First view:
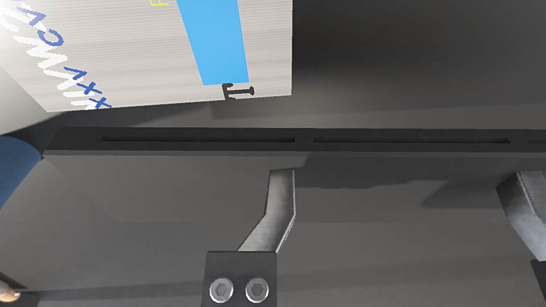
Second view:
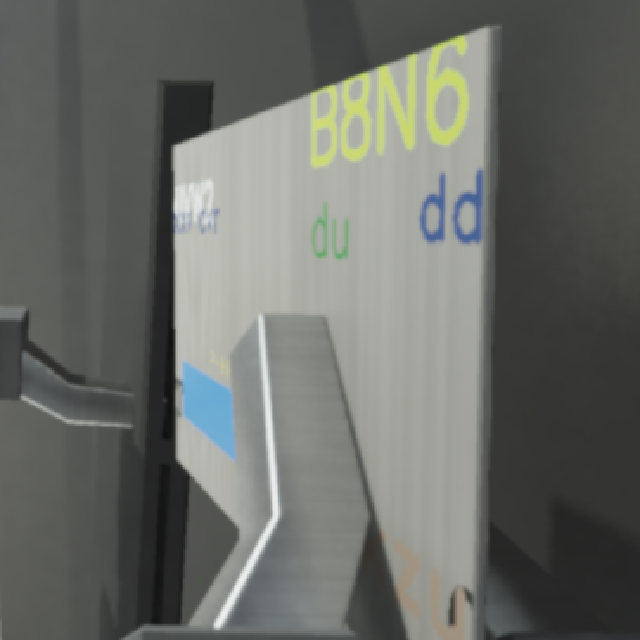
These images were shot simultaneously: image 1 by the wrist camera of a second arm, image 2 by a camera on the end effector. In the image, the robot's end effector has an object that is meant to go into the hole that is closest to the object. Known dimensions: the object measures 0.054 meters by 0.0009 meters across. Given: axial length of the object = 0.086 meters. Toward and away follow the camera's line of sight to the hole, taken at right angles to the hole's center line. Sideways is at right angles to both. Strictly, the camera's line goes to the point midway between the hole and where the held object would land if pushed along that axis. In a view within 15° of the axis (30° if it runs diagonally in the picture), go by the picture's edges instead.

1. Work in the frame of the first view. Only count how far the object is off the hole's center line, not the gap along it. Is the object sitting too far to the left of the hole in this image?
Yes

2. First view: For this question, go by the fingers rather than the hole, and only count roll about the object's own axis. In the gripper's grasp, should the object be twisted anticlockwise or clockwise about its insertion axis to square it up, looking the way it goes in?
Clockwise

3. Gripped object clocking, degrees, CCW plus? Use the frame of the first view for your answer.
+3°

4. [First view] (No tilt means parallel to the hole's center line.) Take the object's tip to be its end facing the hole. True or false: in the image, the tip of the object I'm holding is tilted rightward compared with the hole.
True

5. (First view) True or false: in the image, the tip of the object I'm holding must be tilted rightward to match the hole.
False

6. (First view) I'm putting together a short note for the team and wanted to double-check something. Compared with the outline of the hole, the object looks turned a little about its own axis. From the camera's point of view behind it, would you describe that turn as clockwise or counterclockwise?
Counterclockwise

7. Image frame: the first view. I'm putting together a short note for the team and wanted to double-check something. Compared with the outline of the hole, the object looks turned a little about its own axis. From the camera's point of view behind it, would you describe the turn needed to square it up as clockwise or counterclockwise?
Clockwise

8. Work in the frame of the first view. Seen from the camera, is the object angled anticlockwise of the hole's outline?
Yes

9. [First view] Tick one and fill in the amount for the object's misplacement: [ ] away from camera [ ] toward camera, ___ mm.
Toward camera, 3 mm

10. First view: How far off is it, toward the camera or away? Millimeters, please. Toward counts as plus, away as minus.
+3 mm
